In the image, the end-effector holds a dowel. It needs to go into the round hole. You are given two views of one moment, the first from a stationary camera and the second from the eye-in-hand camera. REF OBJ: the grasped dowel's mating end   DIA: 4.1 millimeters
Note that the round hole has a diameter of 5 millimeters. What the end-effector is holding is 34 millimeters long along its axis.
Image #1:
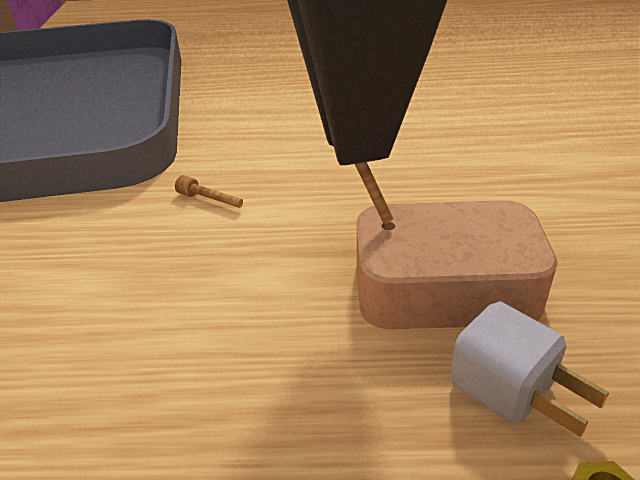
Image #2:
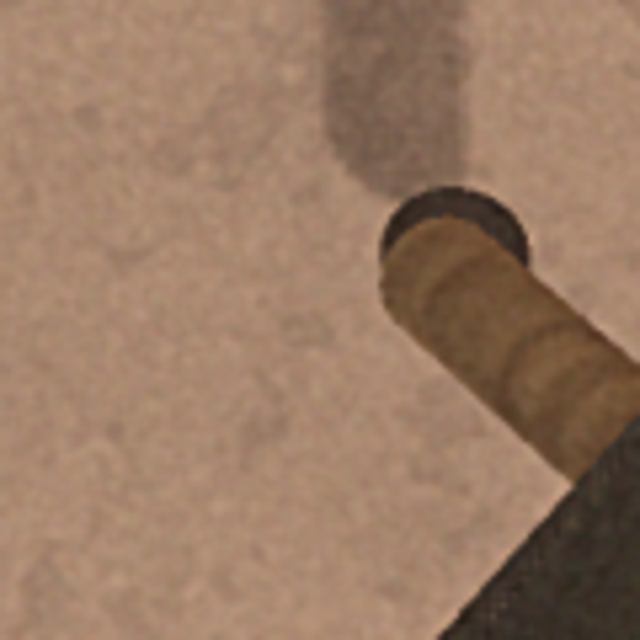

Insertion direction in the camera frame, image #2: [-0.01, -0.43, 0.90]
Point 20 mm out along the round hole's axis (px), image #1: (390, 179)
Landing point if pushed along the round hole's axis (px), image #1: (387, 227)
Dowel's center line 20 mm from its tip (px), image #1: (364, 172)
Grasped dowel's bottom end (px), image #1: (388, 220)
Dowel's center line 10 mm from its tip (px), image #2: (562, 386)
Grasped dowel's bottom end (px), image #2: (438, 276)
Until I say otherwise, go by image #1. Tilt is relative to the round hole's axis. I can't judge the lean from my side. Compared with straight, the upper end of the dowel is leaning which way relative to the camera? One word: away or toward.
away
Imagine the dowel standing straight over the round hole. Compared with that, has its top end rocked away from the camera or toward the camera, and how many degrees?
Away from the camera, 11.9 degrees.
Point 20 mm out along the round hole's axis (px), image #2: (395, 549)
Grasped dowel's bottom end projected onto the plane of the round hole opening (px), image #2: (447, 233)
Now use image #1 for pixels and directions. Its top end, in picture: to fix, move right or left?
right
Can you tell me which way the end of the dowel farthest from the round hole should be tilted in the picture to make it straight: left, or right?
Right
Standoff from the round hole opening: 3.2 mm
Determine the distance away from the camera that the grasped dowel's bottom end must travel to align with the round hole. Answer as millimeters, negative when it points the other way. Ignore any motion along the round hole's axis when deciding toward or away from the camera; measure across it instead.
0.8
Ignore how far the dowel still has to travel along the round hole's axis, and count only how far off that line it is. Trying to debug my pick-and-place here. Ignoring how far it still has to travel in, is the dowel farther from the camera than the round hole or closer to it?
Closer
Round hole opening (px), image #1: (388, 225)
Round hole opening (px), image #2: (454, 255)
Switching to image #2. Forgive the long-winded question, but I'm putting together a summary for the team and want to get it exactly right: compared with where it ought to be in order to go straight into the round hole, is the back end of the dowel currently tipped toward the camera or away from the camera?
Toward
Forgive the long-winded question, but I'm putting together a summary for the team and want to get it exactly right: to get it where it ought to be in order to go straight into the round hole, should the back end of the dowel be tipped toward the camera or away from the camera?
Away
